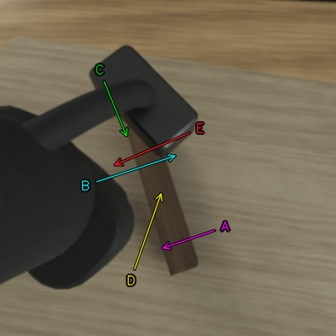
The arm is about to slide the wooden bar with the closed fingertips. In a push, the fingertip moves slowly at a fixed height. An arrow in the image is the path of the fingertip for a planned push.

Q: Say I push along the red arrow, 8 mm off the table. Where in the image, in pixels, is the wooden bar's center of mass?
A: [162, 194]

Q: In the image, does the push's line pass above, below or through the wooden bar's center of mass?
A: Above it

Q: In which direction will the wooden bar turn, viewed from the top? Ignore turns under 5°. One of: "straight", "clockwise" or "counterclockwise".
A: counterclockwise
